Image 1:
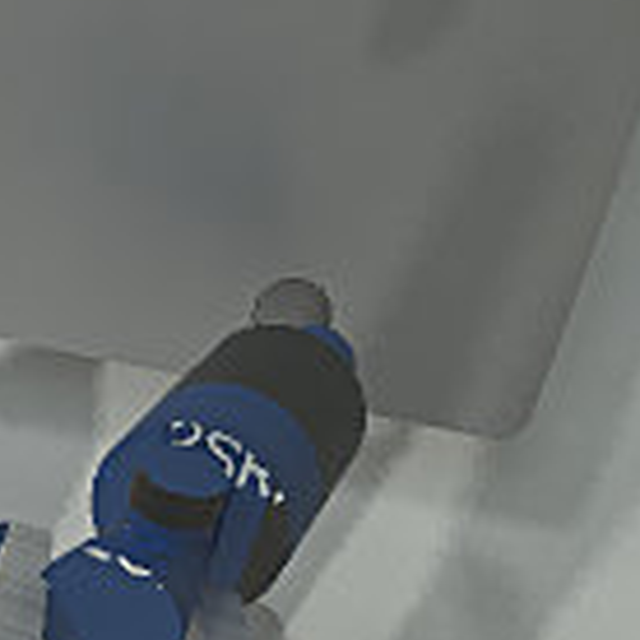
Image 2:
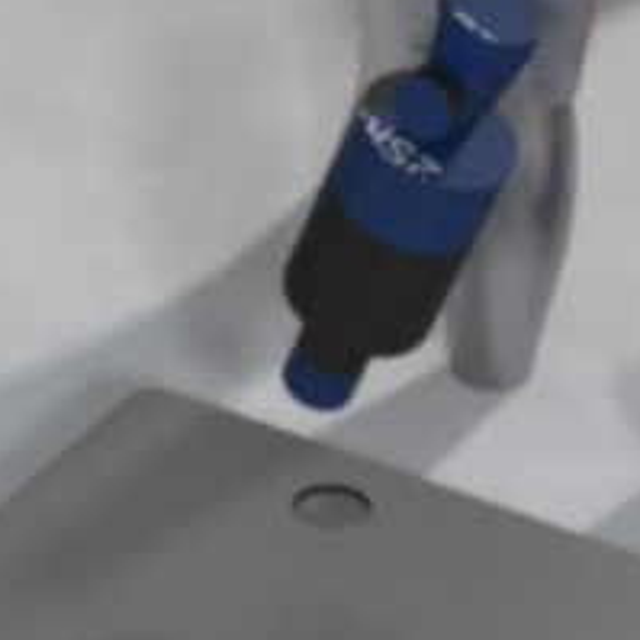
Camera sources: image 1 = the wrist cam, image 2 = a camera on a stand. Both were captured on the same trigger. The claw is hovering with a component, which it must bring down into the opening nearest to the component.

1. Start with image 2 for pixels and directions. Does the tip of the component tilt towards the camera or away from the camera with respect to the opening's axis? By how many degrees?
12° away
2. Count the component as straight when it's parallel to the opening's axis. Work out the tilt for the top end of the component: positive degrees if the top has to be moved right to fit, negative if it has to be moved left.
-18°
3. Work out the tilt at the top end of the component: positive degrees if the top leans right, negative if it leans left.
+18°
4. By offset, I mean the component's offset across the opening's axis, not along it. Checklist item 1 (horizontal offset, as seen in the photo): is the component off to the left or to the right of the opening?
Left
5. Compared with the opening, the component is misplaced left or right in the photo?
Left
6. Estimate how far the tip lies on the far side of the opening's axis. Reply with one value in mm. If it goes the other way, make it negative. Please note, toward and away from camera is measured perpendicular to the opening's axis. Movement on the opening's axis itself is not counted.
-3.8
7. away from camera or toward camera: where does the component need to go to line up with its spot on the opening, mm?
away from camera, 3.8 mm
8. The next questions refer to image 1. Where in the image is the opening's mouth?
(292, 315)
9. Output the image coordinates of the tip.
(317, 361)
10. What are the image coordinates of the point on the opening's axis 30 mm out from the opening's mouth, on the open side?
(306, 396)
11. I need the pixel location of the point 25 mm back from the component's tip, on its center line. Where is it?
(269, 420)
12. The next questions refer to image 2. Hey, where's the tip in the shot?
(316, 384)
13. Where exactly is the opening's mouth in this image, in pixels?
(331, 506)
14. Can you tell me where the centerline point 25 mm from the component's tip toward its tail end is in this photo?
(367, 278)
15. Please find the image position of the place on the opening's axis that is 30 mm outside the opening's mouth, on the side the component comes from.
(335, 355)
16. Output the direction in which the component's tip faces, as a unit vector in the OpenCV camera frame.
[-0.33, 0.58, 0.75]
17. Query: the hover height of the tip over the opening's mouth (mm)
26.8
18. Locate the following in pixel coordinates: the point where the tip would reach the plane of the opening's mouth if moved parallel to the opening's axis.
(313, 519)
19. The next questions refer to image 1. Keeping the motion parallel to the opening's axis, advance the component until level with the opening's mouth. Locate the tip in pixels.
(304, 291)
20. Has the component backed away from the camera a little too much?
No
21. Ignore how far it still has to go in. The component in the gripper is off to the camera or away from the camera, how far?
To the camera, 4.0 mm.
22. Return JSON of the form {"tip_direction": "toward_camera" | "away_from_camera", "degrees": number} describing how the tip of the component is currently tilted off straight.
{"tip_direction": "away_from_camera", "degrees": 10}
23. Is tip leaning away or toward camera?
away
